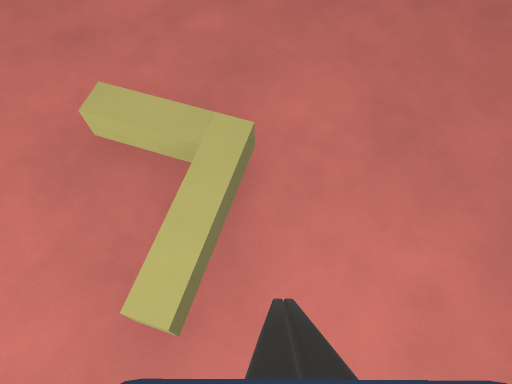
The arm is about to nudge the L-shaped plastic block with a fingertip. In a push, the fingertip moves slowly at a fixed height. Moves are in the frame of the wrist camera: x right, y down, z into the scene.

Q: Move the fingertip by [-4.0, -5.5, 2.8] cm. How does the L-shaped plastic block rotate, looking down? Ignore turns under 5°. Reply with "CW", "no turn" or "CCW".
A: no turn

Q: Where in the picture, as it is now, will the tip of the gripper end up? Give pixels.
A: [201, 183]

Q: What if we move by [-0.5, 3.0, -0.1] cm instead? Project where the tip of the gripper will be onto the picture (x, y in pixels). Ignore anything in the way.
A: [271, 374]
